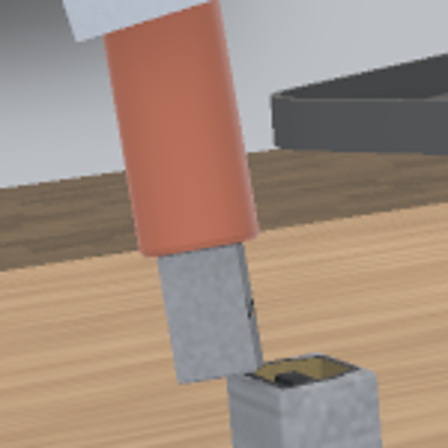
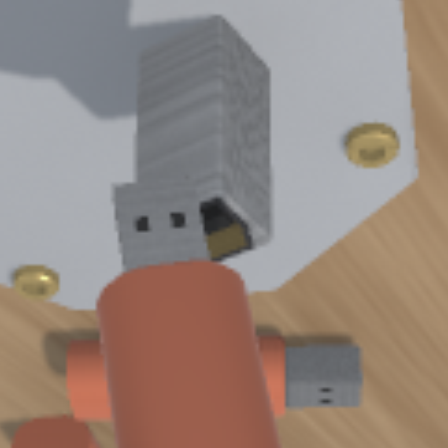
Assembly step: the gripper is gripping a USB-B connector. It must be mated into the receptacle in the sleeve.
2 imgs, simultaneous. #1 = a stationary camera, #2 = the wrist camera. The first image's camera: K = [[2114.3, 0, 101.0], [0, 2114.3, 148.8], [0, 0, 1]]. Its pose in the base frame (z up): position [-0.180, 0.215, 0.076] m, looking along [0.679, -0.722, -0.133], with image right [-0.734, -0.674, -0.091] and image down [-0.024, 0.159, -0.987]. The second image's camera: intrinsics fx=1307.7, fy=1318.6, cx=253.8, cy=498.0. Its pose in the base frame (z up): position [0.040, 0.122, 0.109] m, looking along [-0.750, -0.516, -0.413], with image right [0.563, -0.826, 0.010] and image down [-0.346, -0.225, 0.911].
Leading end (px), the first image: (222, 375)
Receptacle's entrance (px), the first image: (300, 370)
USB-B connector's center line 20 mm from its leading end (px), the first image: (186, 164)
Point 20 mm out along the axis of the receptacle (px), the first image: (283, 163)
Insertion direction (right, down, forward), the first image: [0.09, 0.99, 0.13]
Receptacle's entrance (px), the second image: (203, 236)
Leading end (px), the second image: (153, 205)
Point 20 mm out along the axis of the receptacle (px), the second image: (201, 404)
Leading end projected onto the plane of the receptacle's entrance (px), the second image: (154, 195)
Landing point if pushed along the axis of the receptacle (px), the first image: (223, 387)
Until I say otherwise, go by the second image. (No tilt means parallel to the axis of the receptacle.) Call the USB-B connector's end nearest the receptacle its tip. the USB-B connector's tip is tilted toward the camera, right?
no
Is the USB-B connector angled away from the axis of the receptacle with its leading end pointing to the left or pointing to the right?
Left
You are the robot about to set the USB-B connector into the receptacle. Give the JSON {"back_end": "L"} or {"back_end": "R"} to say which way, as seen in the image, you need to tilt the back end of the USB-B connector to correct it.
{"back_end": "L"}
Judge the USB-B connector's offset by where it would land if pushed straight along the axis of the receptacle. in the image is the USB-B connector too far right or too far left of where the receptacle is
too far left
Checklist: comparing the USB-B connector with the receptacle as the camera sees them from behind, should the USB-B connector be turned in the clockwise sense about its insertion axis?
No
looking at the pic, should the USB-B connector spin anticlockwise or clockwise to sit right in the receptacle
anticlockwise
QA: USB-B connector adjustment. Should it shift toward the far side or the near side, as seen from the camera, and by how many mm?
Far side, 6.6 mm
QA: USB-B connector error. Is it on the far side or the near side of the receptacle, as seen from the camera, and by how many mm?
Near side, 6.6 mm
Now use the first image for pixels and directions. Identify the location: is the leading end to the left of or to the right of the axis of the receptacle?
Left
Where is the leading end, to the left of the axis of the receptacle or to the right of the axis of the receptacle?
Left
